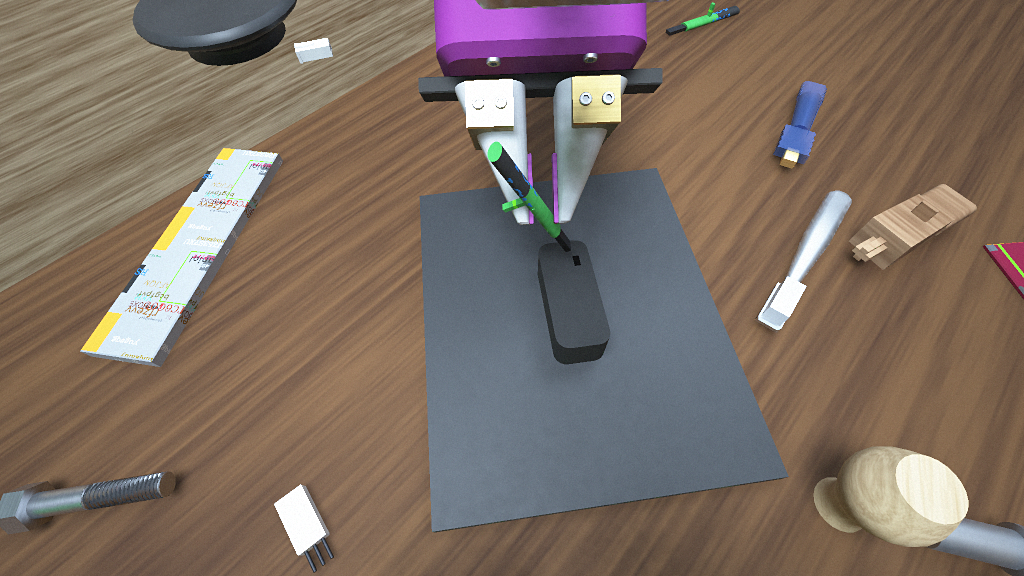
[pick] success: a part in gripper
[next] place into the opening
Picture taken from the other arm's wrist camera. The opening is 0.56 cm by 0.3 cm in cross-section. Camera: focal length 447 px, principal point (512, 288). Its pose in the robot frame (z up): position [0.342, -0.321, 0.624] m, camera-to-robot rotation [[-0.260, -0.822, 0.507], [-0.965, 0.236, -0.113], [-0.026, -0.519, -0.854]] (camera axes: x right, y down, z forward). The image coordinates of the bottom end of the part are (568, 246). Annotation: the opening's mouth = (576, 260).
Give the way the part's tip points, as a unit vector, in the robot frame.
[-0.04, -0.44, -0.90]

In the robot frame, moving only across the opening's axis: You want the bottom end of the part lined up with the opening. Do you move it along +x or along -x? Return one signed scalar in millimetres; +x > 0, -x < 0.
-1

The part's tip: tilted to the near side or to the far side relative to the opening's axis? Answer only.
far side

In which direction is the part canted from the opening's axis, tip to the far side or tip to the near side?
far side

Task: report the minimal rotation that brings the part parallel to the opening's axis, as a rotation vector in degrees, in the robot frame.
[26, -3, 0]

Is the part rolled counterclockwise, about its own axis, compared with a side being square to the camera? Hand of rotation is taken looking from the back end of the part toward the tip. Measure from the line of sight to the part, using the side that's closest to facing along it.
no

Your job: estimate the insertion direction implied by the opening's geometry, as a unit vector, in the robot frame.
[0.00, 0.00, -1.00]

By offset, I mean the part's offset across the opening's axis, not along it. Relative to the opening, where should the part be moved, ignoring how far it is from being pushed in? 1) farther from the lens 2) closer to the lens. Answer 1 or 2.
1

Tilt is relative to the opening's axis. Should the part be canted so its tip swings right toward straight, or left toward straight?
Left

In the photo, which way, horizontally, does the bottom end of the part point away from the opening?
Right
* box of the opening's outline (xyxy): [572, 255, 581, 265]
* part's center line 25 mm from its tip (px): (545, 217)
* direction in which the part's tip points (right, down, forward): [0.46, 0.40, 0.79]
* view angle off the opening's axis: 35.3 degrees
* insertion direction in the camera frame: [0.03, 0.52, 0.85]
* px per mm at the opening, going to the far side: 1.7
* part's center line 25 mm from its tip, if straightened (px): (573, 209)
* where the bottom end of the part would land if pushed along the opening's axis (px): (566, 262)
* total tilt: 26.4 degrees
